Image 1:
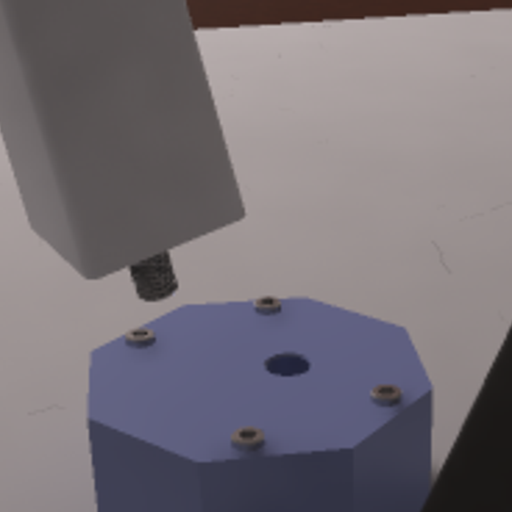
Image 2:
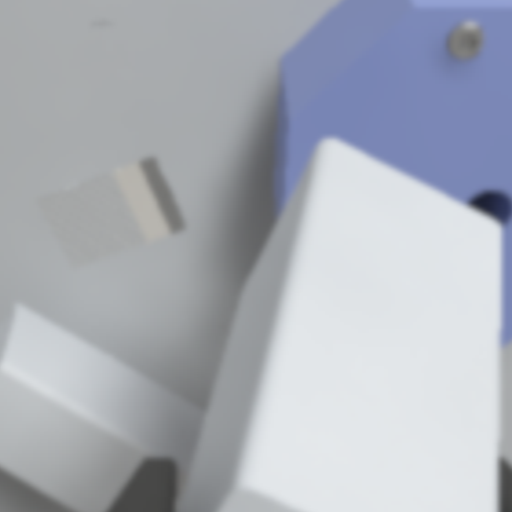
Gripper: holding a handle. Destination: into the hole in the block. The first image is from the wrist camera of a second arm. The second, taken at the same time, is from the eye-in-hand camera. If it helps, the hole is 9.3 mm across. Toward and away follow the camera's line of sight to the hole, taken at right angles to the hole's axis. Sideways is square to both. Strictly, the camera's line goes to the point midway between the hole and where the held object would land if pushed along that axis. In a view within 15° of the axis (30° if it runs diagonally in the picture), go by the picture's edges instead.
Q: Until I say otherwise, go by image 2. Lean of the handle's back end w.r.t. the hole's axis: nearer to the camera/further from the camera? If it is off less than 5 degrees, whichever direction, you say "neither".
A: Nearer
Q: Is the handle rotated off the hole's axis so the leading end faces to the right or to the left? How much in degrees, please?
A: Right, 8 degrees
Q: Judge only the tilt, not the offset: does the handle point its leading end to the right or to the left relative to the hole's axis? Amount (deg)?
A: Right, 8 degrees
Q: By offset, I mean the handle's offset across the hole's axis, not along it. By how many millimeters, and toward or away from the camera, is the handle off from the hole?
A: 19.7 mm toward the camera.
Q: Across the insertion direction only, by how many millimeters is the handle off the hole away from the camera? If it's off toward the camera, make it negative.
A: -19.7 mm
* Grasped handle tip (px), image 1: (158, 291)
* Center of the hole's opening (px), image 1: (288, 364)
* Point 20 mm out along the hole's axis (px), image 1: (286, 277)
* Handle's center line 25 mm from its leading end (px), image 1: (122, 172)
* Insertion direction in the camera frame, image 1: [-0.04, 0.90, 0.44]
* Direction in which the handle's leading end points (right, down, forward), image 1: [0.12, 0.83, 0.54]
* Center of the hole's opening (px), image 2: (488, 214)
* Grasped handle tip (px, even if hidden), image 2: (372, 225)
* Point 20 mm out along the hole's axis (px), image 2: (510, 267)
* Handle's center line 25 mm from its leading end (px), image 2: (361, 294)
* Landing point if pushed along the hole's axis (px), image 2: (358, 163)
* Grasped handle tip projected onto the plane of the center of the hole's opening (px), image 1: (166, 400)
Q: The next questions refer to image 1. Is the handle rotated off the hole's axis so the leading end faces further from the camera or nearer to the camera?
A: Further
